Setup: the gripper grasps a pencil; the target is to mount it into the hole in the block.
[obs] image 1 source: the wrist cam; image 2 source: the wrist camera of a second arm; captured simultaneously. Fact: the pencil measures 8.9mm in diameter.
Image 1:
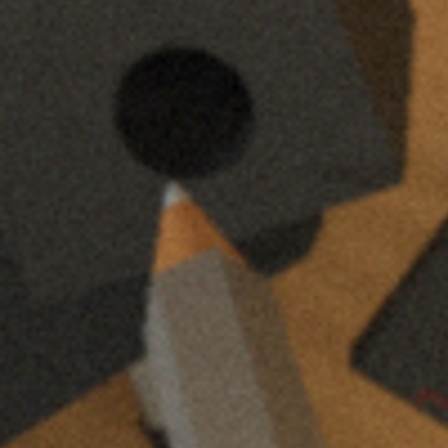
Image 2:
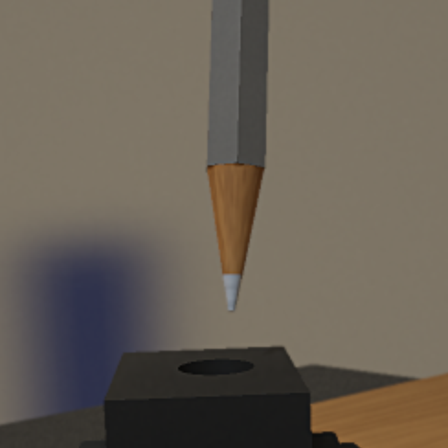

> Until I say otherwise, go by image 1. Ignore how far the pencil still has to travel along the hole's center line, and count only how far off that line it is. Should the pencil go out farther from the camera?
No
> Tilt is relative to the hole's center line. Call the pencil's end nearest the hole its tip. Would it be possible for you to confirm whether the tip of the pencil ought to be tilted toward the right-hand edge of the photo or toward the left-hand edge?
It ought to be tilted toward the right-hand edge.
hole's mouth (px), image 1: [184, 114]
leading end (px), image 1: [174, 190]
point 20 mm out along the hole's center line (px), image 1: [156, 231]
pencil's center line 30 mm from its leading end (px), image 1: [230, 390]
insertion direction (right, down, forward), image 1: [-0.01, -0.57, 0.82]
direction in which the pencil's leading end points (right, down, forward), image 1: [-0.22, -0.57, 0.79]
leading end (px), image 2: [231, 310]
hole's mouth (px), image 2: [216, 366]
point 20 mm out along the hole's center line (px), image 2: [209, 217]
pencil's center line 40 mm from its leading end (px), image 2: [239, 19]
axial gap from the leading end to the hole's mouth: 7.6 mm
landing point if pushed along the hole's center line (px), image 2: [234, 367]
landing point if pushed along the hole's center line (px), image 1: [184, 147]
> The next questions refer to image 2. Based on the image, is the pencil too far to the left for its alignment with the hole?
No
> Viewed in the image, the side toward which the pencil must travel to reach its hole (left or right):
Left
